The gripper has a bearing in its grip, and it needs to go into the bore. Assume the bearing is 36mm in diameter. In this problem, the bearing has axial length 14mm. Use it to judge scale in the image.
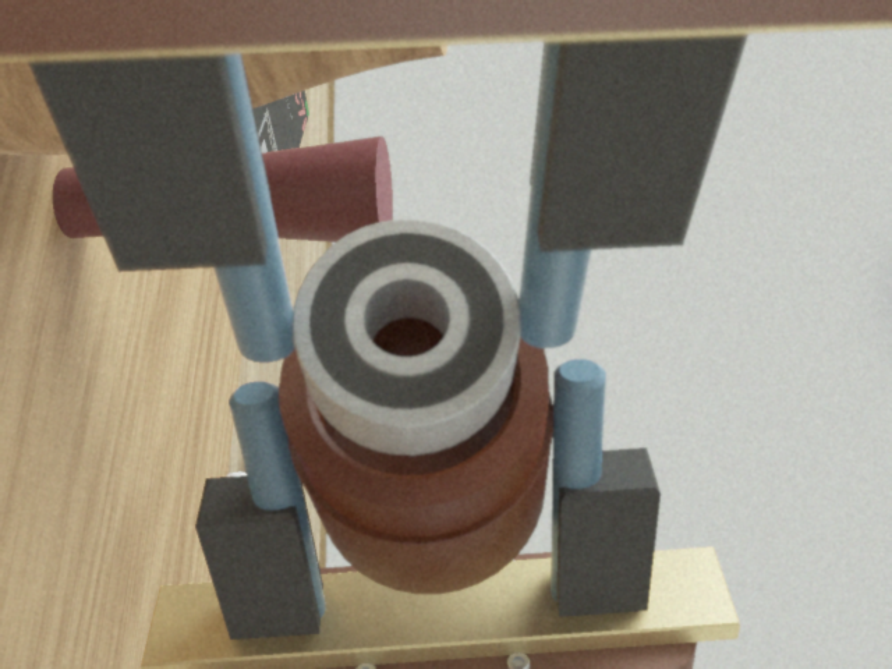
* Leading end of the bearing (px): (409, 353)
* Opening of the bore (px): (413, 377)
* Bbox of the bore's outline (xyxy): [313, 292, 515, 473]
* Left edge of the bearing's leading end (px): (304, 369)
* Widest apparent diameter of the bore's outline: 203 px
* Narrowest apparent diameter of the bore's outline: 179 px
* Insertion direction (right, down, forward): [0.05, 0.50, 0.87]
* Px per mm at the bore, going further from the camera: 4.9
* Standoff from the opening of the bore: 9.5 mm
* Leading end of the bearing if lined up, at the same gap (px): (409, 352)
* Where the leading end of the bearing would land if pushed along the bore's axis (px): (413, 378)
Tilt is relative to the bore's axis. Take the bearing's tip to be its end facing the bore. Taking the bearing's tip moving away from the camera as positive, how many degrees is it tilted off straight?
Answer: 6°
